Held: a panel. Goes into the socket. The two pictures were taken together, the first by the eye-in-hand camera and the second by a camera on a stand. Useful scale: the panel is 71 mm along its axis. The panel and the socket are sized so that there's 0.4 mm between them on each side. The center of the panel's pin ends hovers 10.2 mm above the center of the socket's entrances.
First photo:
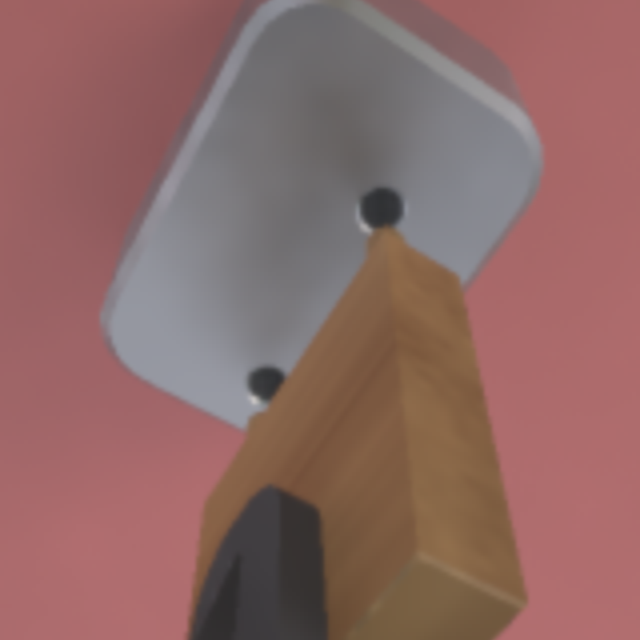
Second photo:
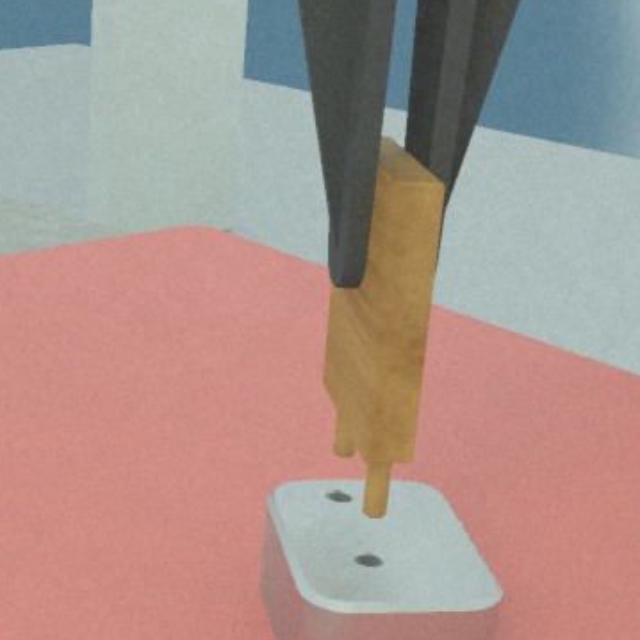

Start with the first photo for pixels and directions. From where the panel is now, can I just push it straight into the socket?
Yes. It's lined up and straight, so push it straight in.
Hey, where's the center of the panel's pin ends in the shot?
(321, 339)
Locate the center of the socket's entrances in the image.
(321, 303)
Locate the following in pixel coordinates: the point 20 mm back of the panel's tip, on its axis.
(321, 421)
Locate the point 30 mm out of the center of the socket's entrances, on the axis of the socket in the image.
(321, 419)
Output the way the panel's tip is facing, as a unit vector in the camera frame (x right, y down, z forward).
[0.00, -0.66, 0.75]
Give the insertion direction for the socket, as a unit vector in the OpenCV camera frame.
[0.00, -0.66, 0.75]
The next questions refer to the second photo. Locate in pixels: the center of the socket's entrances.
(353, 526)
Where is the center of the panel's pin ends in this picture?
(358, 483)
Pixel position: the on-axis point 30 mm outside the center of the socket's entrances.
(367, 398)
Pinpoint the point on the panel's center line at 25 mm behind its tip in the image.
(369, 375)
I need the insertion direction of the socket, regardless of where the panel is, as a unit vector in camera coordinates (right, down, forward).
[-0.08, 0.93, 0.35]
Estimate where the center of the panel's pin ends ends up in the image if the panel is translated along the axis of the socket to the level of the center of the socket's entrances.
(353, 526)
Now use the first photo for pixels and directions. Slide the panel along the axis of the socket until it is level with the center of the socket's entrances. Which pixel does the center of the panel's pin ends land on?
(321, 303)
